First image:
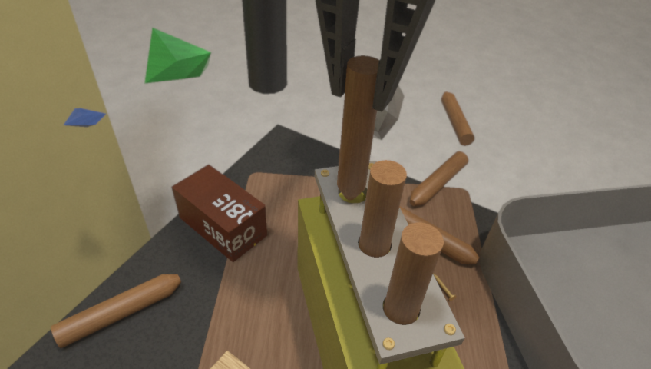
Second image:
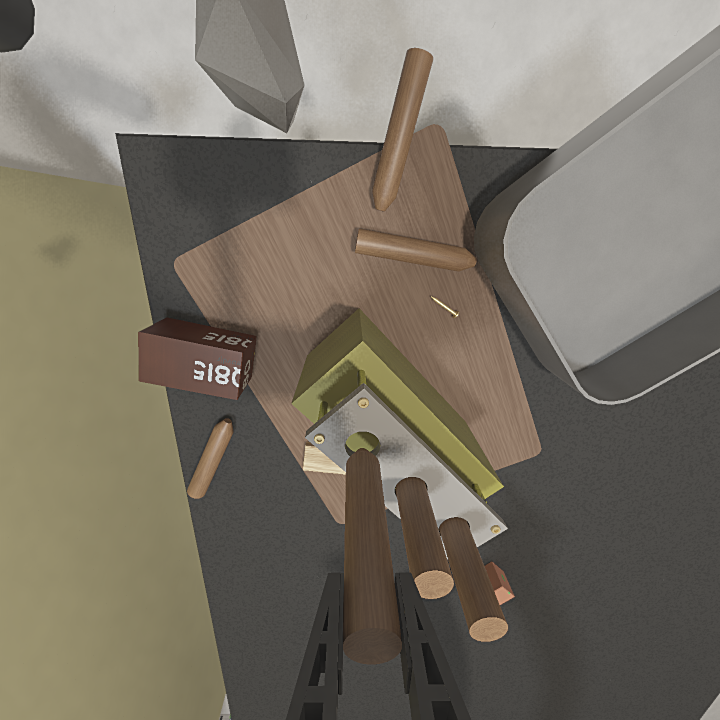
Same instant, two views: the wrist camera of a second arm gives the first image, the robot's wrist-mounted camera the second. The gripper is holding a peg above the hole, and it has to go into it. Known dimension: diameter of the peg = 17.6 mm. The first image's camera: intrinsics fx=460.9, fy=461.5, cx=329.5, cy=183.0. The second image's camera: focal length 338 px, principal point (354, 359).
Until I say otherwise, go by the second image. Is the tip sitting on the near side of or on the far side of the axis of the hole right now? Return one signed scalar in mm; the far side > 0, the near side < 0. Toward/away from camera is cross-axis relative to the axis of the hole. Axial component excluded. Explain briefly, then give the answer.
The second image: tip at (362, 453), hole at (362, 446)
The first image: tip at (350, 196), hole at (353, 192)
Let g be the gap along the axis, d the offset away from the second image's camera, and s the offset to the right in the second image
s ≈ -0.5 mm
In the second image it looks 3.5 mm out along the axis: 0.59 g + 0.81 d = 3.5
In the first image it looks -2.7 mm out along the axis: 0.71 g - 0.68 d - 0.21 s = -2.7
Solving: g = 0.1 mm, d = 4.2 mm
Answer: 4.2
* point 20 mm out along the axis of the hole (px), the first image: (356, 168)
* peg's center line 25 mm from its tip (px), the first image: (353, 166)
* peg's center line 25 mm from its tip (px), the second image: (363, 486)
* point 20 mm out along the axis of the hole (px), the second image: (364, 471)
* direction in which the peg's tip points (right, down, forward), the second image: [-0.01, -0.37, 0.93]
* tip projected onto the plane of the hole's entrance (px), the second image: (362, 452)
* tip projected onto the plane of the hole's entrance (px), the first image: (350, 196)
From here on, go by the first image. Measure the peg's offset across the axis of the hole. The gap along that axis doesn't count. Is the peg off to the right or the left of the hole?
It's off to the left.
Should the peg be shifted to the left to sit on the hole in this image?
No
